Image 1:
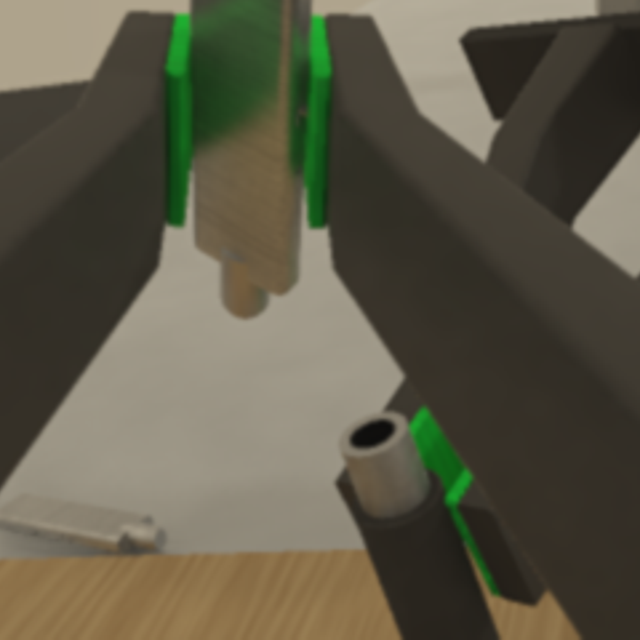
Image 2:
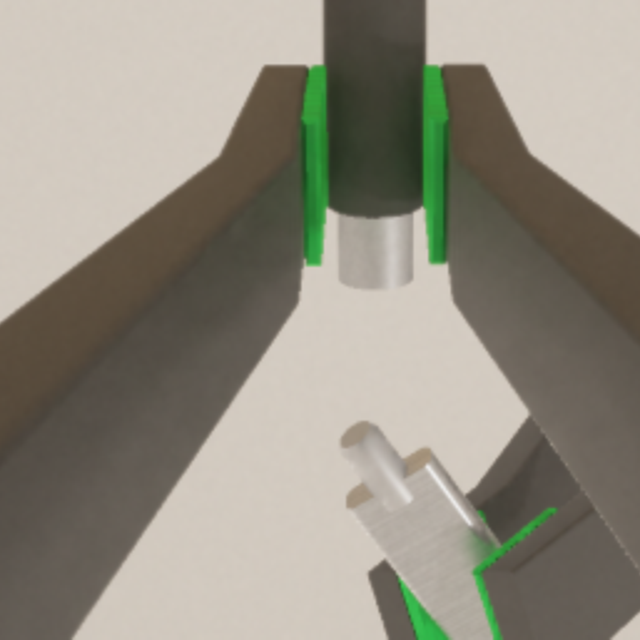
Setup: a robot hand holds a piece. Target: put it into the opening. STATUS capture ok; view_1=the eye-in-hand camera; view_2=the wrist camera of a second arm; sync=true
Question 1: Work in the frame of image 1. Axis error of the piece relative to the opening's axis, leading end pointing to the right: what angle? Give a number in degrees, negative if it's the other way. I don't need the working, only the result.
-15
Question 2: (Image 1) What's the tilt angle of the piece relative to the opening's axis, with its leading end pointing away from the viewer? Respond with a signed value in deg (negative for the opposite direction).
30
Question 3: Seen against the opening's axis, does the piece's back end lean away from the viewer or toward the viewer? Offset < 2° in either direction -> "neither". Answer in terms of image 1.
Toward
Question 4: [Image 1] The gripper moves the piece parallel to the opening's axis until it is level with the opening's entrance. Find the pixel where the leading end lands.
(314, 475)
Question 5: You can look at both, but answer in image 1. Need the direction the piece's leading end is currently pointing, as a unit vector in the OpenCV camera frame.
[-0.02, 0.76, 0.65]
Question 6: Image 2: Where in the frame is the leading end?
(354, 434)
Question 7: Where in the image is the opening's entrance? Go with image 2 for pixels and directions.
(375, 277)
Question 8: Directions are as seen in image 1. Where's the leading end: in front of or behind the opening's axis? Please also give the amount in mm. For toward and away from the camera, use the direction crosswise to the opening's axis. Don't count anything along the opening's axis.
3.7 mm in front
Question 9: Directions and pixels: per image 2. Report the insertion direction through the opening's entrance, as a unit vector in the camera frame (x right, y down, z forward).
[0.00, -0.99, -0.17]
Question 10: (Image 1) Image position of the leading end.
(245, 303)
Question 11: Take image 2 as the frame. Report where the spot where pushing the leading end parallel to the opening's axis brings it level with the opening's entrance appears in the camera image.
(353, 253)
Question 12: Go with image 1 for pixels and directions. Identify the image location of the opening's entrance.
(372, 433)
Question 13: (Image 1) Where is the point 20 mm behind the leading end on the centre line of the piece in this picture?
(247, 188)
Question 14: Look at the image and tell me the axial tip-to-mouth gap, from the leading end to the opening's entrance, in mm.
24.2
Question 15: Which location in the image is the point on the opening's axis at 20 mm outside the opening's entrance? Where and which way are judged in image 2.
(376, 434)
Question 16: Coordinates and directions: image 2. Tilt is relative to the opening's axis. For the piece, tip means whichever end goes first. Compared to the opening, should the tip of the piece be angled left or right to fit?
Right.
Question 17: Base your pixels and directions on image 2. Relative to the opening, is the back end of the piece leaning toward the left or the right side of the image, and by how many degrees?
Toward the right side, 32 degrees
